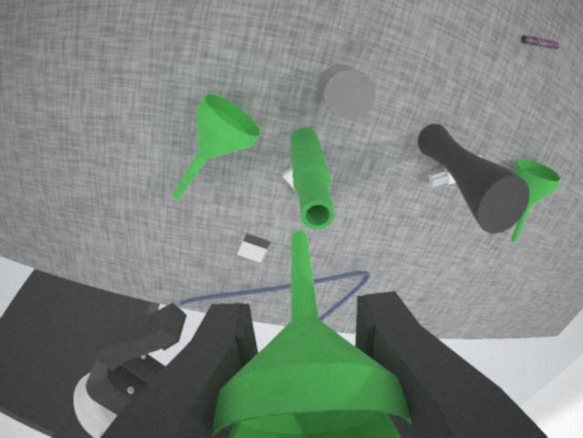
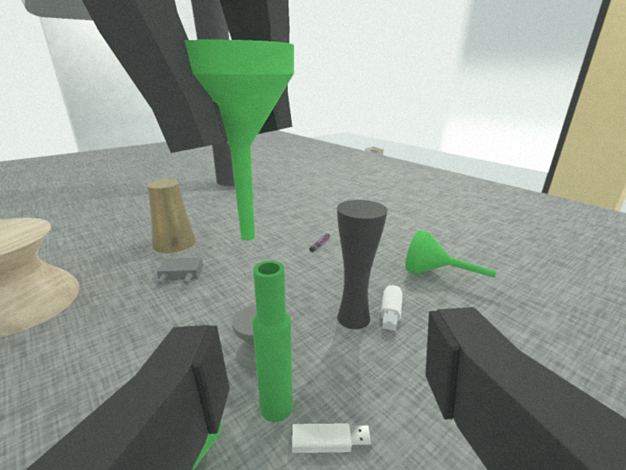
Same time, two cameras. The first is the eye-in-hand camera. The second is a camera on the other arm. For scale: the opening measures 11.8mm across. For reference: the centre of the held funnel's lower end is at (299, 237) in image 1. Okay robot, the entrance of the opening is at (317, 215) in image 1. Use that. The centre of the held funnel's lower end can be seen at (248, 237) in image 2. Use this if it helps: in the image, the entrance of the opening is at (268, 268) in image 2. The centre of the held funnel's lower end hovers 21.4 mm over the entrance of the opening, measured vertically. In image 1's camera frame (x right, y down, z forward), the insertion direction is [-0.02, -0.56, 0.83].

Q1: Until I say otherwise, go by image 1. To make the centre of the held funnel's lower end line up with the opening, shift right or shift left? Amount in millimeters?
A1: 9 mm right

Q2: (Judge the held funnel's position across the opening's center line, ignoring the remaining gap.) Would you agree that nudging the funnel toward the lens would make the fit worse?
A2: Yes

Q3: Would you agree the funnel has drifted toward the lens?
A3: Yes
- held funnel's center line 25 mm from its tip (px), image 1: (302, 279)
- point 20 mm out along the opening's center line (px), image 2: (266, 234)
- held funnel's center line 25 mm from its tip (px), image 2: (244, 188)
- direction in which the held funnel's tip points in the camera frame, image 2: [-0.01, 0.90, 0.44]
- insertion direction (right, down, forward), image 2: [-0.01, 0.90, 0.44]
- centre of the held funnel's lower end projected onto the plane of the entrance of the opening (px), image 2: (251, 274)
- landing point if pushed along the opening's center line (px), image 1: (297, 209)
